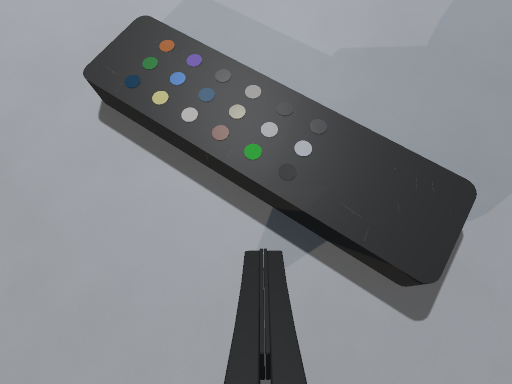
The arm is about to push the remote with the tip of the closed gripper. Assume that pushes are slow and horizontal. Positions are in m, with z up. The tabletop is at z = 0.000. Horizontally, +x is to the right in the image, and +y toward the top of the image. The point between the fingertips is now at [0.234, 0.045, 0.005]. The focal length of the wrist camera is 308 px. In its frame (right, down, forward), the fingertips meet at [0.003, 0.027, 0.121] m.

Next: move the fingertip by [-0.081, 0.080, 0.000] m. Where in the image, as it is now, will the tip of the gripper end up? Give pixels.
[95, 95]

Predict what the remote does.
It slides along with almost no turn.
